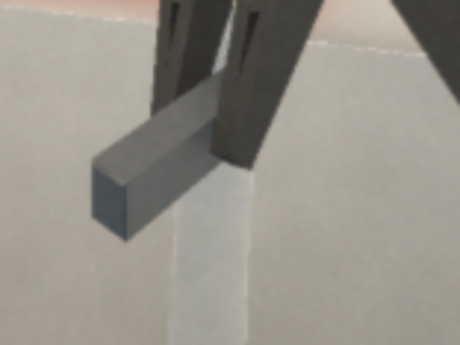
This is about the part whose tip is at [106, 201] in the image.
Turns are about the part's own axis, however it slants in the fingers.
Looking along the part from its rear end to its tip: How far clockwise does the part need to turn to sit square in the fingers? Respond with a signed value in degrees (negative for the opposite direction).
16

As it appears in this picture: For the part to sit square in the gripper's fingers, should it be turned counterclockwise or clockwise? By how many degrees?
16° counterclockwise
